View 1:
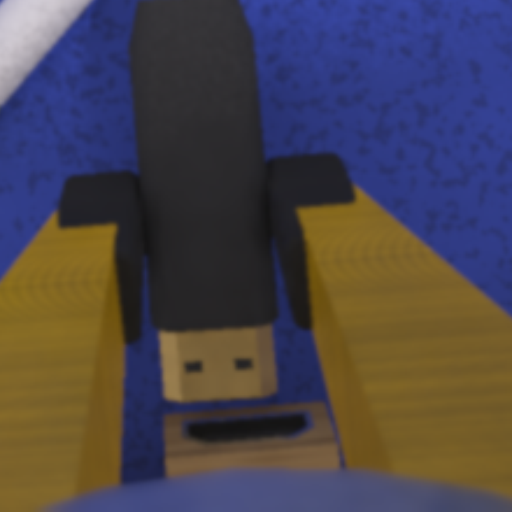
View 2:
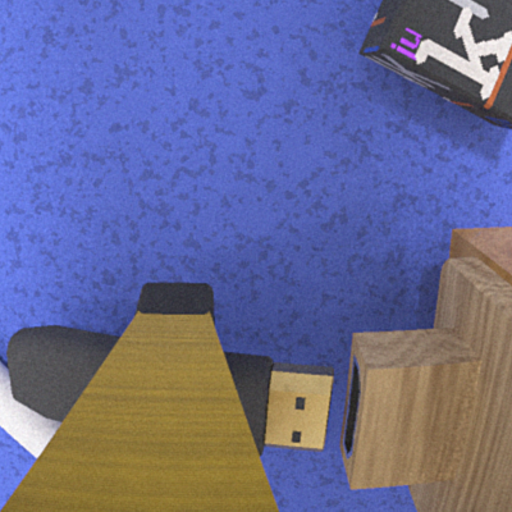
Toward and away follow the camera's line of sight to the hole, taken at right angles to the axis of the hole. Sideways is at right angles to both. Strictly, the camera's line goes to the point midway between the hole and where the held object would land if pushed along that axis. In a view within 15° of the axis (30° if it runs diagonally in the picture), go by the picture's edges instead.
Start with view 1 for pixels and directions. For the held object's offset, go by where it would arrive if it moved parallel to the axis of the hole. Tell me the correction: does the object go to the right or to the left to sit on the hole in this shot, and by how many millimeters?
To the right, 3 millimeters

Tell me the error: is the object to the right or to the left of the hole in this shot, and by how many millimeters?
To the left, 3 millimeters

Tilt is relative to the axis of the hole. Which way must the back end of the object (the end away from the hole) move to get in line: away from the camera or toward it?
Toward it

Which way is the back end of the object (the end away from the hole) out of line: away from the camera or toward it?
Away from the camera

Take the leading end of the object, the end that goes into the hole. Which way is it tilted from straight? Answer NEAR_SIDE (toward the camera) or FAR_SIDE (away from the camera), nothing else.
NEAR_SIDE

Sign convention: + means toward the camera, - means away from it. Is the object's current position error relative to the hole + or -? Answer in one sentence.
The error is -.

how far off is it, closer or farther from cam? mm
farther, 4 mm
